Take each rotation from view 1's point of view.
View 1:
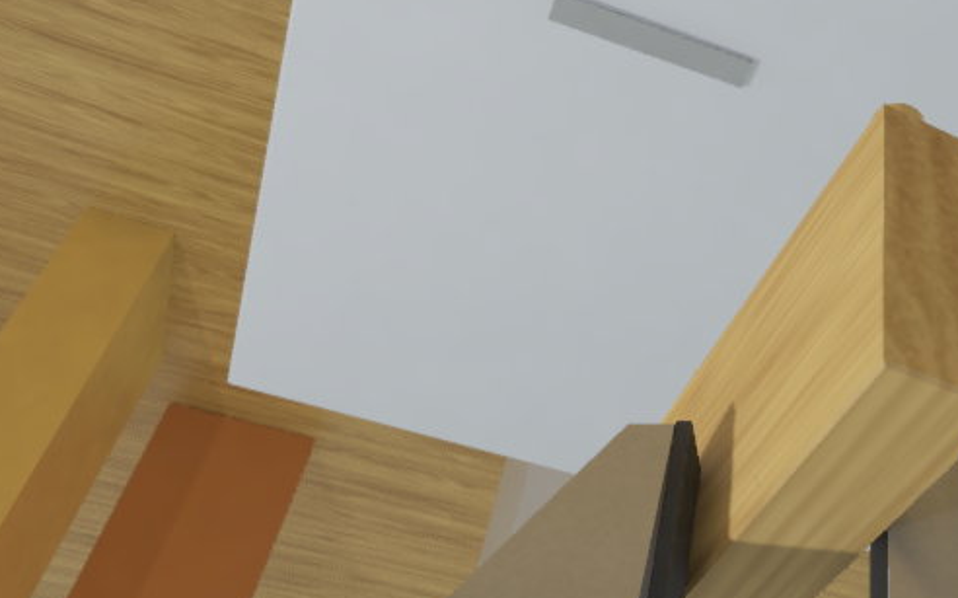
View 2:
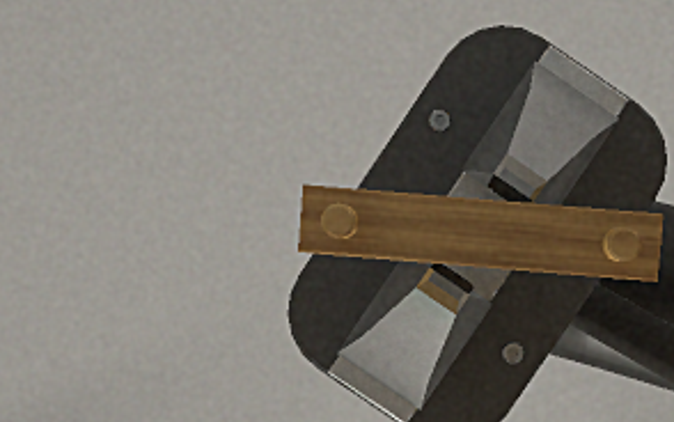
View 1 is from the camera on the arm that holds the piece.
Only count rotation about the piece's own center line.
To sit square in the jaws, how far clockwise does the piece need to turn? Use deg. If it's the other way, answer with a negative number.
-30
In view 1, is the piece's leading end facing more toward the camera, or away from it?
Away
